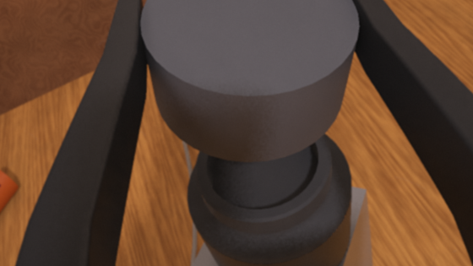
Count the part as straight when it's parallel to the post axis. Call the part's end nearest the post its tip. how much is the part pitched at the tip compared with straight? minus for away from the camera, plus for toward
-5°
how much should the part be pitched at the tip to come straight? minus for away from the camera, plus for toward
+5°
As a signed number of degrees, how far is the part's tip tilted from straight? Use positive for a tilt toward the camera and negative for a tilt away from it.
-5°
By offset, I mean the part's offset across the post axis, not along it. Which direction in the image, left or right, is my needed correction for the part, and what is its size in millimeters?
Left, 2 mm
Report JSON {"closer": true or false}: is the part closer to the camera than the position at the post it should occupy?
{"closer": true}
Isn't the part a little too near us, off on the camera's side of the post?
Yes
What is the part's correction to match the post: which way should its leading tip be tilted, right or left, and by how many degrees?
Right, 10 degrees
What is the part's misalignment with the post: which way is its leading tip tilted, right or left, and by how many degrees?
Left, 10 degrees
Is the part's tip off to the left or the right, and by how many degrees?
The left, 10°
